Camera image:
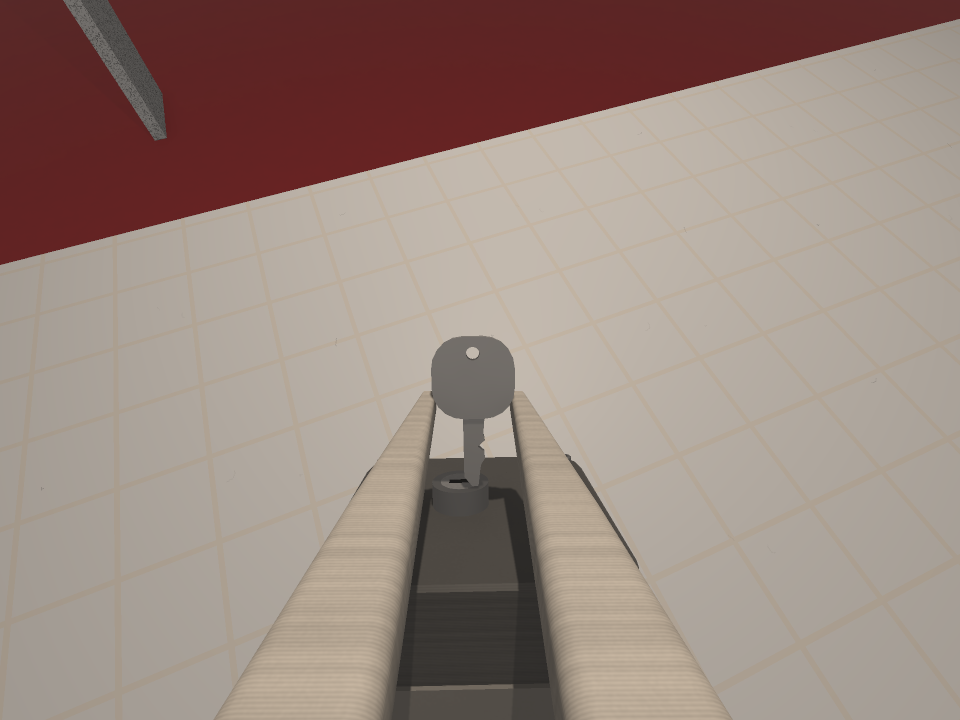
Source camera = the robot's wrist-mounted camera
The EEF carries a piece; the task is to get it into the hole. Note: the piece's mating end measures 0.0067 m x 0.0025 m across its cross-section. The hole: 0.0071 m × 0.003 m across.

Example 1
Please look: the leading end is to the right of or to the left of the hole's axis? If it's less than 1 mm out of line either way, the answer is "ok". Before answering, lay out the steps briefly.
Leading end at [475, 484], hole at [460, 481]
Gap along the axis ≈ 1.1 mm
Pushed straight in, it lands at [475, 487]
Its miss has a component of 14.9 px to the right
Scale that way ≈ 3.14 px/mm
Offset = 14.9 / 3.14 = 4.7 mm
Final answer: right
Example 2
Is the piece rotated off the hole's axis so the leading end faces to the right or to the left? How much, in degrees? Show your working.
Leading end at [475, 484]
30 mm back along its center line: [473, 390]
If it were straight, that would be at [473, 390]
The difference has a component of 0.0 px to the right
At about 3.3 px/mm, that's 0.0 / 3.3 = 0.0 mm
Its back end leans asin(0.0 / 30) = 0° that way
Final answer: 0 deg
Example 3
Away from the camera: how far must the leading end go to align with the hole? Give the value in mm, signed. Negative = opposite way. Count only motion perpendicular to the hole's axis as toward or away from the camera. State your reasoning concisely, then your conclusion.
Leading end at [475, 484], hole at [460, 481]
Gap along the axis ≈ 1.1 mm
Pushed straight in, it lands at [475, 487]
Its miss has a component of 6.8 px nearer to the camera
Scale that way ≈ 1.28 px/mm
Offset = 6.8 / 1.28 = 5.3 mm
Final answer: 5.3
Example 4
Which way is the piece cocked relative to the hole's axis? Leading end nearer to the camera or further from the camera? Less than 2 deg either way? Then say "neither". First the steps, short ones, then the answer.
Leading end at [475, 484]
30 mm back along its center line: [473, 390]
If it were straight, that would be at [473, 390]
The difference has a component of 0.0 px further from the camera
At about 0.7 px/mm, that's 0.0 / 0.7 = 0.0 mm
Its back end leans asin(0.0 / 30) = 0° that way
Final answer: neither
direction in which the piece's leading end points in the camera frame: [0.02, 0.99, 0.15]
